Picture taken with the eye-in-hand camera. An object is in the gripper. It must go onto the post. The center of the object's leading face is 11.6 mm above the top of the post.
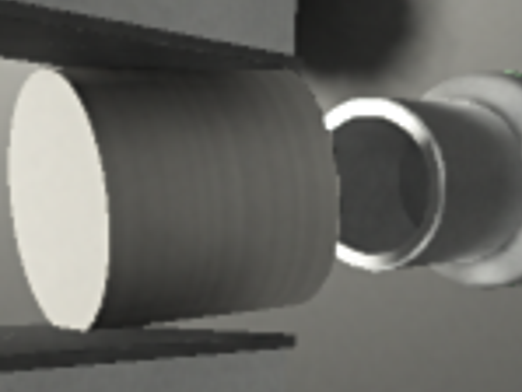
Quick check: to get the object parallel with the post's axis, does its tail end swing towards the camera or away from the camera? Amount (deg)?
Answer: Towards, 26 deg
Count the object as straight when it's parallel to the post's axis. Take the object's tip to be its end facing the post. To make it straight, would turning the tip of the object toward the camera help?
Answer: No
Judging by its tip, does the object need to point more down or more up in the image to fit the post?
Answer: down
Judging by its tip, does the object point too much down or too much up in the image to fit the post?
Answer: up
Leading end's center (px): [283, 184]
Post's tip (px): [369, 184]
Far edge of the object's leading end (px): [231, 184]
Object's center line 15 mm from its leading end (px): [100, 199]
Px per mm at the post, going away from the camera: 9.3
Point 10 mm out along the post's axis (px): [296, 186]
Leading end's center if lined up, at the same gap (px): [283, 187]
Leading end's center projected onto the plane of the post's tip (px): [369, 182]
